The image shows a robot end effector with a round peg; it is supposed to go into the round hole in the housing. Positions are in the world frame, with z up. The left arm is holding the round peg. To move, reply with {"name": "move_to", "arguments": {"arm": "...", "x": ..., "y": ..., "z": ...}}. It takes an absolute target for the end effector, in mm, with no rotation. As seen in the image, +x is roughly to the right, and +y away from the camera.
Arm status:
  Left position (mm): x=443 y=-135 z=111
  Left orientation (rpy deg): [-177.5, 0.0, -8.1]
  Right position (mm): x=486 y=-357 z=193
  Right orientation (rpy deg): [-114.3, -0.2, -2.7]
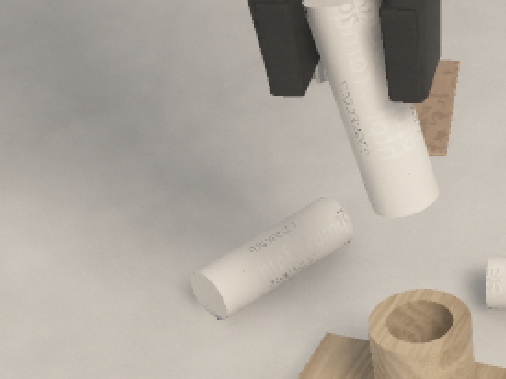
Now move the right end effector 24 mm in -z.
{"name": "move_to", "arguments": {"arm": "right", "x": 486, "y": -357, "z": 169}}
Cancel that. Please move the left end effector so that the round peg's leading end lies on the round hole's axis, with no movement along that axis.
{"name": "move_to", "arguments": {"arm": "left", "x": 443, "y": -133, "z": 111}}
